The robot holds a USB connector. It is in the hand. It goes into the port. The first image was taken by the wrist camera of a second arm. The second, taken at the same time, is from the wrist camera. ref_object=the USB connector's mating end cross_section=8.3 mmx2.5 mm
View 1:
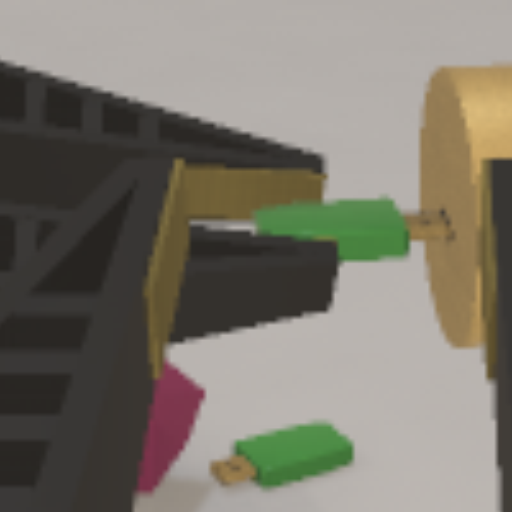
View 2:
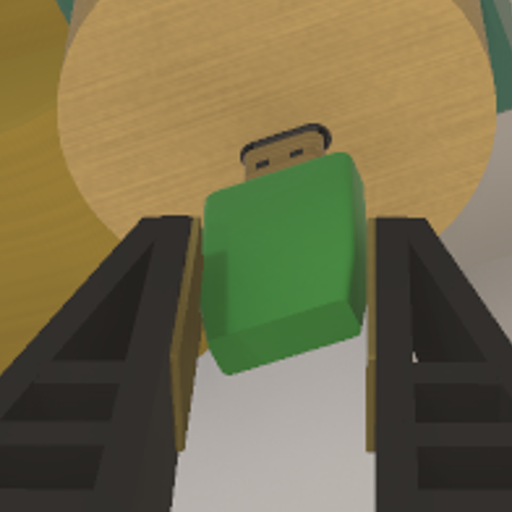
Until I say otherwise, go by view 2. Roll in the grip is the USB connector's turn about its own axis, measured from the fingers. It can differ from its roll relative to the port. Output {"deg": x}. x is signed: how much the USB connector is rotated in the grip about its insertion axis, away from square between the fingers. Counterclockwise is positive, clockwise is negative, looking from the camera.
{"deg": 20}

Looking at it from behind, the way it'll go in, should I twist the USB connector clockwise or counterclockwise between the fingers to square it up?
clockwise
